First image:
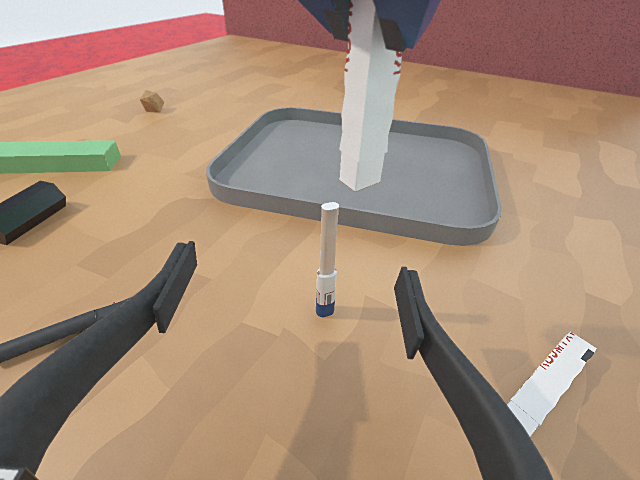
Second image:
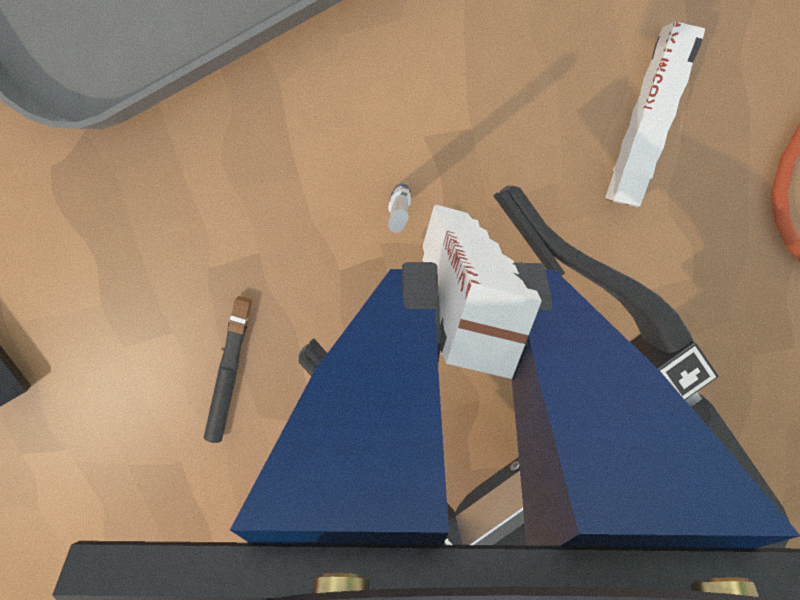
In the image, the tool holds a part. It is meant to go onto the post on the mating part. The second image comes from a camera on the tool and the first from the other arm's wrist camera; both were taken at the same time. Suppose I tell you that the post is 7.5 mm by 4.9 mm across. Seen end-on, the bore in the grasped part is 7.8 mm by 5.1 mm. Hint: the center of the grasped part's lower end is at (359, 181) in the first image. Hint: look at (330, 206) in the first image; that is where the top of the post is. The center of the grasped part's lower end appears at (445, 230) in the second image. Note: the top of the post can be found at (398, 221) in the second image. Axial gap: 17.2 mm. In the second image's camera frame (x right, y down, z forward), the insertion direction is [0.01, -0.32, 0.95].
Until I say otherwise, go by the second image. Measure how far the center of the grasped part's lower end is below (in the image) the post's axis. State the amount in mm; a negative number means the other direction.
-0.3

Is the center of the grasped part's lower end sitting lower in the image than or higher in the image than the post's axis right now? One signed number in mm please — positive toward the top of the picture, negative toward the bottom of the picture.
0.3

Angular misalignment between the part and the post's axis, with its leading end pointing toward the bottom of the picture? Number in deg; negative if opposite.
-0.9

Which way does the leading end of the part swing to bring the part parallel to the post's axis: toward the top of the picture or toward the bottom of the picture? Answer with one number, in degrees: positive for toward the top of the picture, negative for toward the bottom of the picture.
-0.9

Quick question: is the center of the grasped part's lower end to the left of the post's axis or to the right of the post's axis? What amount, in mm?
13.1 mm right

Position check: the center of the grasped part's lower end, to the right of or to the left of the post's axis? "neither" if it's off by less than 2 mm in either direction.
Right

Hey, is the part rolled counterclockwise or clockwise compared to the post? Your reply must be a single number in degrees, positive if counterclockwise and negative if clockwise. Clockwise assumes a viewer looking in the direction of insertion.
14.4

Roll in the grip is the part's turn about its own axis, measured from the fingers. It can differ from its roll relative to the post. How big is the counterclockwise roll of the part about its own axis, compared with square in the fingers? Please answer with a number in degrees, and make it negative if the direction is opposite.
-14.4

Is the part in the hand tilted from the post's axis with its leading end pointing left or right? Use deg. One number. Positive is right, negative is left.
-0.8

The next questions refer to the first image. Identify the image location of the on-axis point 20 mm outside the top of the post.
(332, 163)

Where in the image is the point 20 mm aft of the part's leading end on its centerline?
(365, 130)

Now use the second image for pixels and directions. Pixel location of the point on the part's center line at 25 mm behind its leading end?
(455, 252)

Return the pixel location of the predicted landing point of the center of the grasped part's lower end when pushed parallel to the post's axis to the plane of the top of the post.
(440, 220)

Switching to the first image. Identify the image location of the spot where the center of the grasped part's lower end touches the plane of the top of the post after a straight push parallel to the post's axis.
(355, 218)
